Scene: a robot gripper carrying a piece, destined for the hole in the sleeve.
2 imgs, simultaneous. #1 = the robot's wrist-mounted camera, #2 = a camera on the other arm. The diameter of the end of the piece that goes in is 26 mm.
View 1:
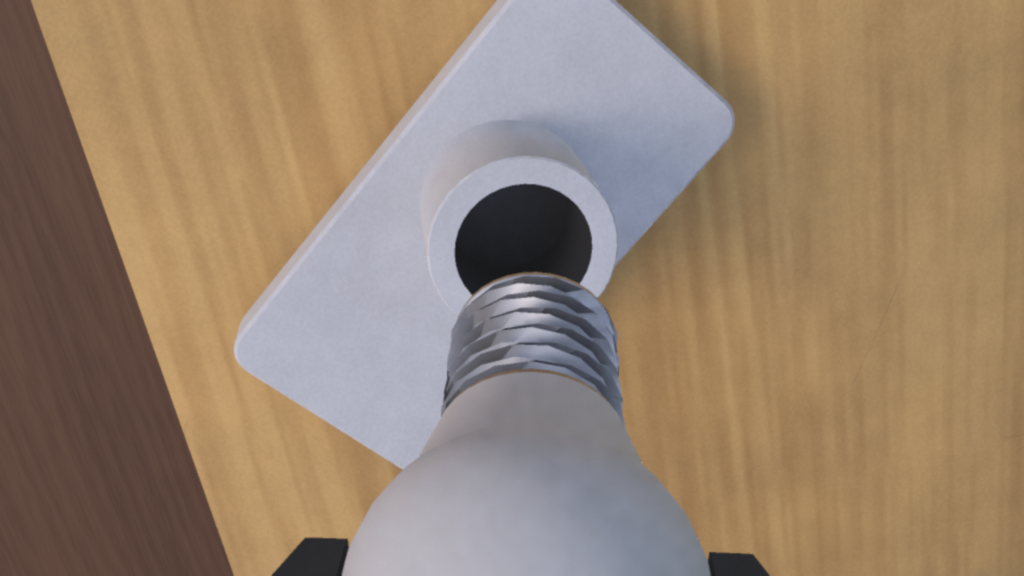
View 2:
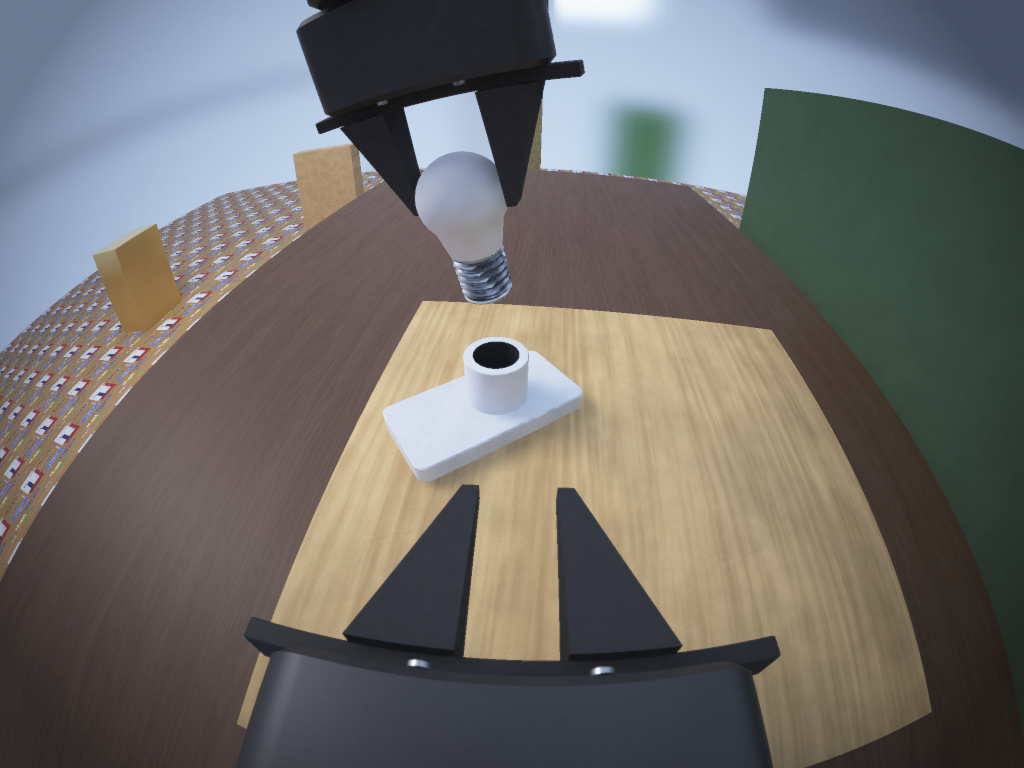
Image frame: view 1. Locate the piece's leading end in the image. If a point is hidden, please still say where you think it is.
(534, 338)

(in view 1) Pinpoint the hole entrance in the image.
(523, 250)

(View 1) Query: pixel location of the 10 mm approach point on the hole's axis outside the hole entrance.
(531, 269)

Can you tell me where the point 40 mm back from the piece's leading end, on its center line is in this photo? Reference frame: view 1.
(528, 525)

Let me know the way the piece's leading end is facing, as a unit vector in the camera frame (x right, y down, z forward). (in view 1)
[0.04, -0.53, 0.85]

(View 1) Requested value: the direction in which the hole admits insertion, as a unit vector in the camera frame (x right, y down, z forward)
[-0.13, -0.38, 0.92]

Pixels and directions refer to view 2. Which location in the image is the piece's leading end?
(488, 291)

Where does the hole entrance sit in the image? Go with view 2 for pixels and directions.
(496, 354)

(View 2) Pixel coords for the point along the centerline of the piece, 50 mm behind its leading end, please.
(463, 202)

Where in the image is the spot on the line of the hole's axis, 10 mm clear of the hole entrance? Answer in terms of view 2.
(495, 339)

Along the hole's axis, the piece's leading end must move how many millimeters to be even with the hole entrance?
39 mm

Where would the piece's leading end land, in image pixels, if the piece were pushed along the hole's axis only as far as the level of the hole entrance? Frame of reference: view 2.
(489, 353)

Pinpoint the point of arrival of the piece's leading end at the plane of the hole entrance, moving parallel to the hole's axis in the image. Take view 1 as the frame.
(504, 250)

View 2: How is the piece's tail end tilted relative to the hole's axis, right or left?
Left

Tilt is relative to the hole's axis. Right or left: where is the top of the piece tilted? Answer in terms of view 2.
left

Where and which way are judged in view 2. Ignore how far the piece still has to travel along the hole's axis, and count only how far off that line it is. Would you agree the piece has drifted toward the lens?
No

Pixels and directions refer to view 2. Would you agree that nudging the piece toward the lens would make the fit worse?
No

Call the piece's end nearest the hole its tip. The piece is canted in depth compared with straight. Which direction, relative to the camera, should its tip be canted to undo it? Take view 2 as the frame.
Toward the camera

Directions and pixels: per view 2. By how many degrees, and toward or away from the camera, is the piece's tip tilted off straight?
6 degrees, away from the camera.

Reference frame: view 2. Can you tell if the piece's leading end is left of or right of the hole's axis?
Left

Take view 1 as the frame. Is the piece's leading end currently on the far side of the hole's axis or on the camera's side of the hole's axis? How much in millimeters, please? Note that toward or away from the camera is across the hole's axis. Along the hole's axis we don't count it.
Camera's side, 1 mm

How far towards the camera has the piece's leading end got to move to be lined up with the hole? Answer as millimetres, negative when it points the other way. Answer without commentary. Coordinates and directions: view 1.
-1

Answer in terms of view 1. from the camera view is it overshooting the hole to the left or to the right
to the left
